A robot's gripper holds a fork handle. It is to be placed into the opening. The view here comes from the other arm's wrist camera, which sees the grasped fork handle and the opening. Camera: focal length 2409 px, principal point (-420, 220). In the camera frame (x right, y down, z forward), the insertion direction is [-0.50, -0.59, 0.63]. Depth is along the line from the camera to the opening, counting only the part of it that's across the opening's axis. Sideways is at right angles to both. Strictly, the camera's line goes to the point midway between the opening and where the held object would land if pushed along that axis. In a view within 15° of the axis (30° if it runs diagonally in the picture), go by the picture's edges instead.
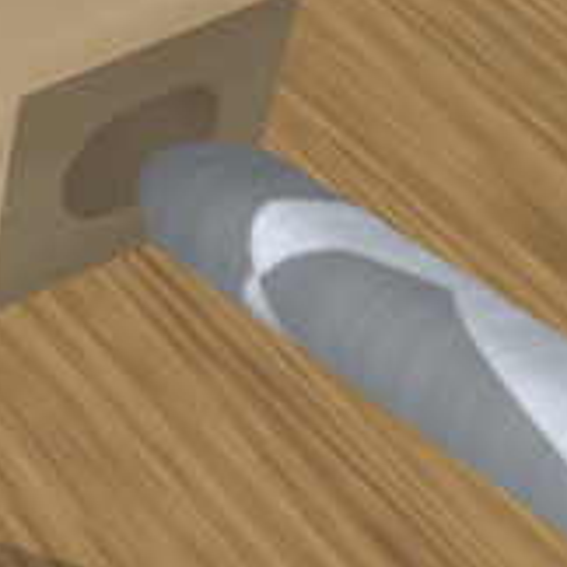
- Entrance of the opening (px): (141, 152)
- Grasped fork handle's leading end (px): (175, 173)
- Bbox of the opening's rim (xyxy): [61, 84, 219, 219]
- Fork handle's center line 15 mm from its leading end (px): (337, 281)
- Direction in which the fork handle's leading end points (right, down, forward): [-0.49, -0.46, 0.74]
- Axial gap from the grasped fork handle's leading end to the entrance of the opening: 1 mm
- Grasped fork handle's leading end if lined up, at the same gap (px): (147, 157)
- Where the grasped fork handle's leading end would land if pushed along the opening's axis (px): (169, 168)
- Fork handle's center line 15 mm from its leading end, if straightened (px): (331, 311)
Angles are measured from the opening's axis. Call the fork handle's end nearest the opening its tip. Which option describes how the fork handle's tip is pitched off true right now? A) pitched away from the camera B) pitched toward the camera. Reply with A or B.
A
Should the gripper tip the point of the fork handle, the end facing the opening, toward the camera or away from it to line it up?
Toward the camera
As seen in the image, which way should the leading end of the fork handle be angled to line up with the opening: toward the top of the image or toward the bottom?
top
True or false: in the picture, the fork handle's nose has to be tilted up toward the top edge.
True
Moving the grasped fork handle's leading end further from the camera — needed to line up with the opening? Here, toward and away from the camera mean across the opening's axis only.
No
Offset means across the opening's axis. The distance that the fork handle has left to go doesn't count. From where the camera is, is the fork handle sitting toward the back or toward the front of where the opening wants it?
back
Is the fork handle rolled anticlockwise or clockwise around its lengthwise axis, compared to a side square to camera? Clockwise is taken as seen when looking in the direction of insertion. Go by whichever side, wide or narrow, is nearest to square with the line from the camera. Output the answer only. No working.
Anticlockwise
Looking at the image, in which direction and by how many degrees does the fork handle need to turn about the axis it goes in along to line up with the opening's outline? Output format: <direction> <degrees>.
counterclockwise 17
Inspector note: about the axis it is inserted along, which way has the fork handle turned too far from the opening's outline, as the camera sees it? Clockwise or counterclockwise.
clockwise
